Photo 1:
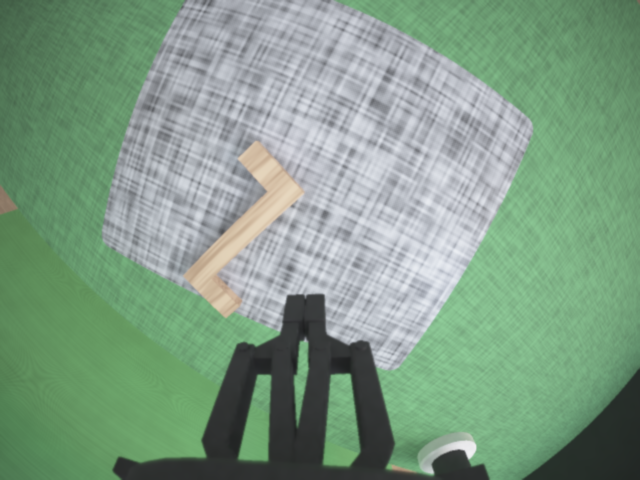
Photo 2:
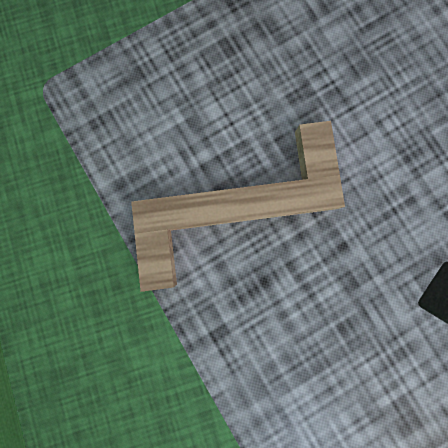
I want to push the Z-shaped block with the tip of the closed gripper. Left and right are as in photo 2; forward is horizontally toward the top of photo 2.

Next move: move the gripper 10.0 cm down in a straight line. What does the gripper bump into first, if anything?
Nothing
